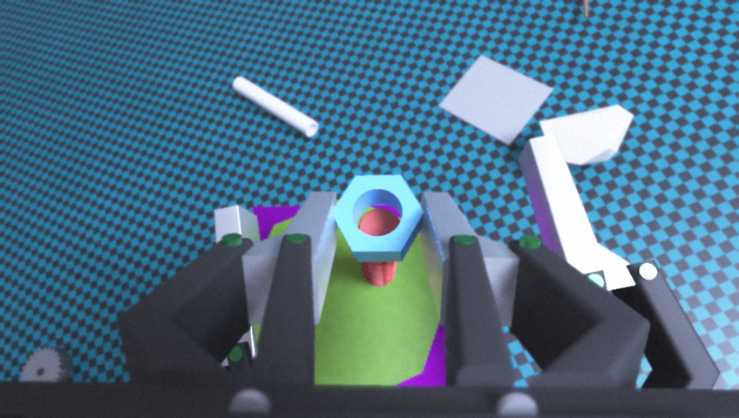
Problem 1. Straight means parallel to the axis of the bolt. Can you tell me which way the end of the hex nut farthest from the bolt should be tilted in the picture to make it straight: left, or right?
Right
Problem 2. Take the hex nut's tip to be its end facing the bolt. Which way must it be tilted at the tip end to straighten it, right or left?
left
